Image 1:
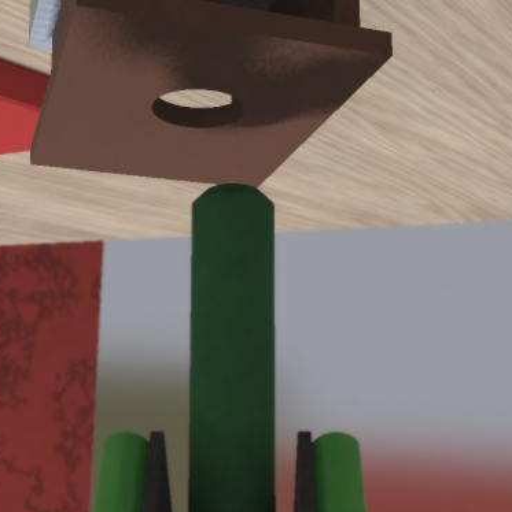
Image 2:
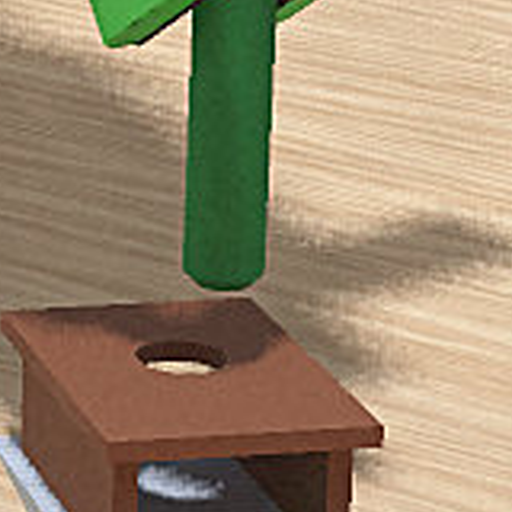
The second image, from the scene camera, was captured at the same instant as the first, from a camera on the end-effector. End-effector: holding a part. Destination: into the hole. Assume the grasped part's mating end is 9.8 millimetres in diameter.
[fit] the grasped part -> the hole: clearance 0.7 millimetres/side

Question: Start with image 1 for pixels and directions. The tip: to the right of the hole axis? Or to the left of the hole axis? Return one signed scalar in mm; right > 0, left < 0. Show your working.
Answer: Tip at (233, 192), hole at (199, 109)
Gap along the axis ≈ 9.6 mm
Pushed straight in, it lands at (233, 116)
Its miss has a component of 34.5 px right
Scale that way ≈ 8.36 px/mm
Offset = 34.5 / 8.36 = 4.1 mm
So: 4.1
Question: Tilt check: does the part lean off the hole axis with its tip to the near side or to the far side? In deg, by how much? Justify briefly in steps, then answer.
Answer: If it were straight, the part would be seen about 71° from end-on
It's seen about 71° from end-on
Its rear end leans 71 - 71 = 0°
So: 0°
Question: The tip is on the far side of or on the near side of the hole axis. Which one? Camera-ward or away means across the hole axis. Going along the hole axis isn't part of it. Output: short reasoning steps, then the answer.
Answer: Image 1: tip at (233, 192), hole at (199, 109)
Image 2: tip at (222, 282), hole at (181, 356)
Let g be the gap along the axis, d the offset away from image 1's camera, and s the offset to the right in image 1
s ≈ 4.1 mm
In image 1 it looks 9.5 mm out along the axis: 0.92 g + 0.4 d - 0.01 s = 9.5
In image 2 it looks 9.2 mm out along the axis: 0.94 g - 0.28 d + 0.2 s = 9.2
Solving: g = 9.5 mm, d = 2.0 mm
So: Far side
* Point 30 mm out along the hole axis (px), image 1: (196, 359)
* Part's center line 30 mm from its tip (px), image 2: (232, 44)
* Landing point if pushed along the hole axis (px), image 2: (219, 357)
